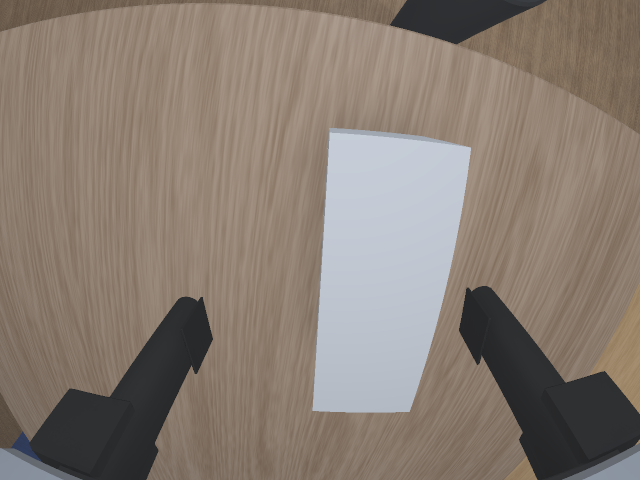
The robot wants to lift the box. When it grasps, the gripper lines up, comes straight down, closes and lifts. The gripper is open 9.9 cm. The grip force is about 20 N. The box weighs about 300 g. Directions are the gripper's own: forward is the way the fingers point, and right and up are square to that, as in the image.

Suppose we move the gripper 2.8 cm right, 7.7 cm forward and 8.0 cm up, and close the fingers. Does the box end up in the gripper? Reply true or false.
false
